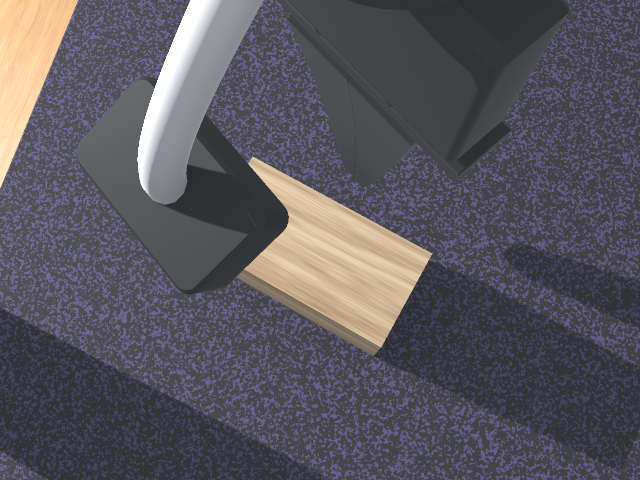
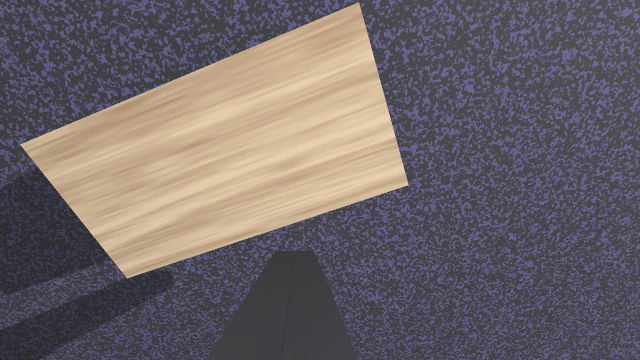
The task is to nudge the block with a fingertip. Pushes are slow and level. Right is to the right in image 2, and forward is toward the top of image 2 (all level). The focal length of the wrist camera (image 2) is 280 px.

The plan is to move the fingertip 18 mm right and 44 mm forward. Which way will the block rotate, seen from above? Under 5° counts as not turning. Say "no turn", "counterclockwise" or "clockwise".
counterclockwise

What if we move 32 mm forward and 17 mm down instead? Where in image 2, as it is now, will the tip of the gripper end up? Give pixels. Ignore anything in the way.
[295, 169]

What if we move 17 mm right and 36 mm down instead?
[333, 214]

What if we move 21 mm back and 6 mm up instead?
[296, 312]

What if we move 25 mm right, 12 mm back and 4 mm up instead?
[358, 289]
